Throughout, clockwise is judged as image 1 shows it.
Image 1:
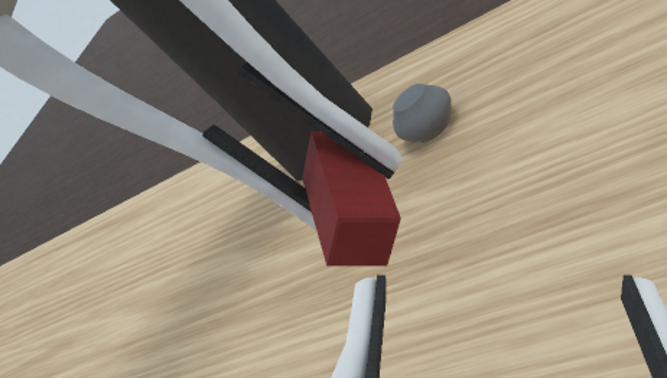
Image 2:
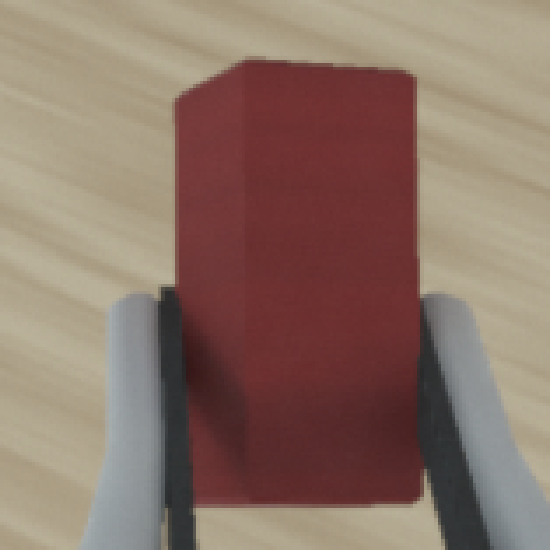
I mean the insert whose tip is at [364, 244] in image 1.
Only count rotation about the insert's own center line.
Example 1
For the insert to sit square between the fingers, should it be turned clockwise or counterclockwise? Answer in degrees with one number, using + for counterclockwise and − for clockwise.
-19
